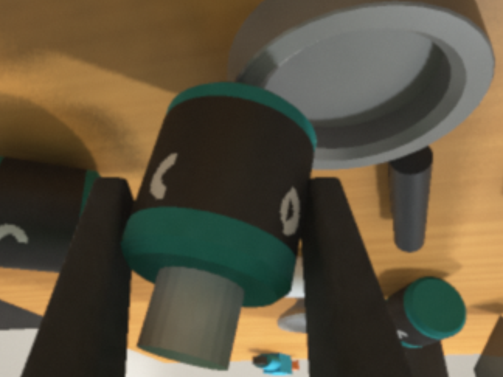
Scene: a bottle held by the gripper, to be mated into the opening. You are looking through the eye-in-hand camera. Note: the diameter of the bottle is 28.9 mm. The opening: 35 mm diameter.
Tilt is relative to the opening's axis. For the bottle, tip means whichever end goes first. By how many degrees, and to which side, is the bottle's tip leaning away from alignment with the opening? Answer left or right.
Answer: 13 degrees, right
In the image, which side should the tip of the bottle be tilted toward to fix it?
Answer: Left
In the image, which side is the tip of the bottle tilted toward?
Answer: Right
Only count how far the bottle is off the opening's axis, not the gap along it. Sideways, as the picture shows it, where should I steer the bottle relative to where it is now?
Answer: Further right
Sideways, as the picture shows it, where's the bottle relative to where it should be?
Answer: Too far left
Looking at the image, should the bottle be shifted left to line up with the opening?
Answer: No
